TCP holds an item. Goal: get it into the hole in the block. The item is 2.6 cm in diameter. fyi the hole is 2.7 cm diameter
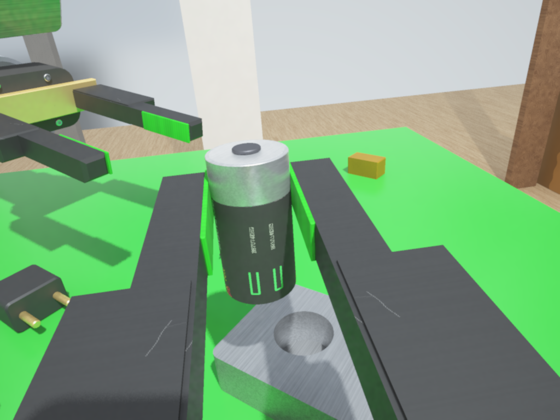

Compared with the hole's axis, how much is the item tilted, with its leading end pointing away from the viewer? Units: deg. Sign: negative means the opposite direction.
-0.7

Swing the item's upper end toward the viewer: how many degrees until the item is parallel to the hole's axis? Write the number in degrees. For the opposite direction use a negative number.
0.7

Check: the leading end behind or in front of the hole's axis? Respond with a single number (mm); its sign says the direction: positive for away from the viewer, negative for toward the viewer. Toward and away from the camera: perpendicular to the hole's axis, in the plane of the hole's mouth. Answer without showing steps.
-15

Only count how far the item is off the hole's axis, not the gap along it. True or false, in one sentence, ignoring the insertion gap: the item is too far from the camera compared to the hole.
False, it is not too far from the camera.

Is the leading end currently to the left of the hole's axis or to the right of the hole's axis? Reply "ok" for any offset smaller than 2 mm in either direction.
left

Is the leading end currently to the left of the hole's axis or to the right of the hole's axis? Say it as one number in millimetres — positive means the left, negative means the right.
16

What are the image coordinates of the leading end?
x=260, y=281

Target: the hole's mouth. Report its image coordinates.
x=303, y=331

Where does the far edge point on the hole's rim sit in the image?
x=300, y=311

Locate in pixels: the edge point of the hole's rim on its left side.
x=273, y=334

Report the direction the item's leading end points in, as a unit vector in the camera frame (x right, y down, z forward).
[0.07, 0.89, 0.44]

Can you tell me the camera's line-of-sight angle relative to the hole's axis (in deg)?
45.4°

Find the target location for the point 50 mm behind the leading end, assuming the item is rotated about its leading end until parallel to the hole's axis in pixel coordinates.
x=246, y=151

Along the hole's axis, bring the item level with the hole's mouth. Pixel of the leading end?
x=269, y=361
